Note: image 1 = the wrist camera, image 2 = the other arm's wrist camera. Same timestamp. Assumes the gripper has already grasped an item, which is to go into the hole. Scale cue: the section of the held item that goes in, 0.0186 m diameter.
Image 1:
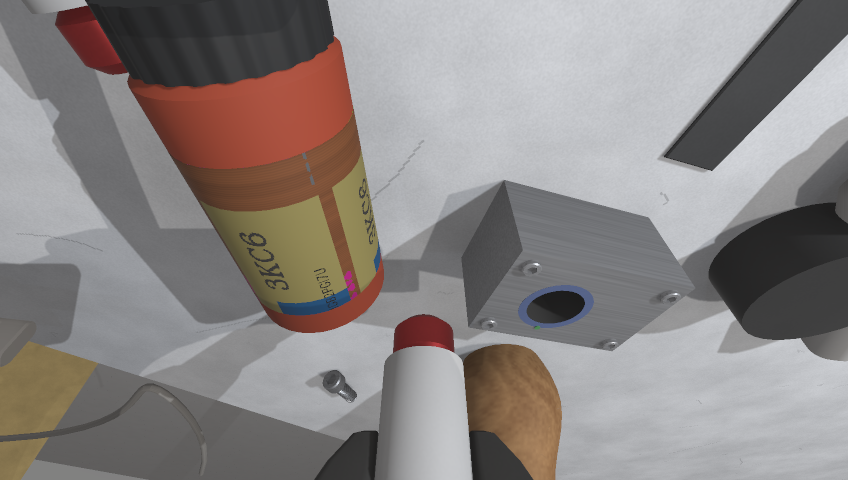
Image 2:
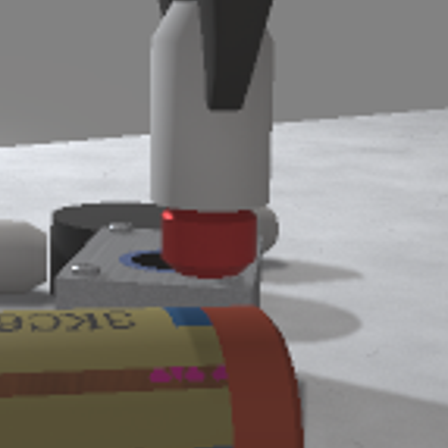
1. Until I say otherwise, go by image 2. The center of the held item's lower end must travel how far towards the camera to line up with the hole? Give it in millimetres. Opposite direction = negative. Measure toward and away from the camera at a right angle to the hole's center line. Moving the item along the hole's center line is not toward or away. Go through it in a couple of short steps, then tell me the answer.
Image 2: tip at (208, 270), hole at (172, 261)
Image 1: tip at (423, 326), hole at (555, 307)
Let g be the gap along the axis, d the offset away from image 2's camera, and s the offset to the right in image 2
s ≈ 7.7 mm
In image 2 it looks -1.6 mm out along the axis: 0.98 g + 0.21 d = -1.6
In image 1 it looks -40.5 mm across the axis (right is positive): 0.82 d - 0.57 s = -40.5
Solving: g = 7.8 mm, d = -44.0 mm
So: -44.0

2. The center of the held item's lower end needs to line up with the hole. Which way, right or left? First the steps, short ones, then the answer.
Tip at (208, 270), hole at (172, 261)
Gap along the axis ≈ 7.9 mm
Pushed straight in, it lands at (206, 309)
Its miss has a component of 35.9 px right
Scale that way ≈ 4.67 px/mm
Offset = 35.9 / 4.67 = 7.7 mm
So: Left
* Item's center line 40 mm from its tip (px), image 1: (423, 467)
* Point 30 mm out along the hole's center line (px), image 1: (582, 396)
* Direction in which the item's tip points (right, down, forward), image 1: [0.00, -0.68, 0.73]
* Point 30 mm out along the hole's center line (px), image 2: (178, 132)
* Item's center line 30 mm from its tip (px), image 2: (211, 117)
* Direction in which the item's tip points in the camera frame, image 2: [-0.04, 0.98, 0.22]
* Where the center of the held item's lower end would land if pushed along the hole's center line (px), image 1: (423, 305)
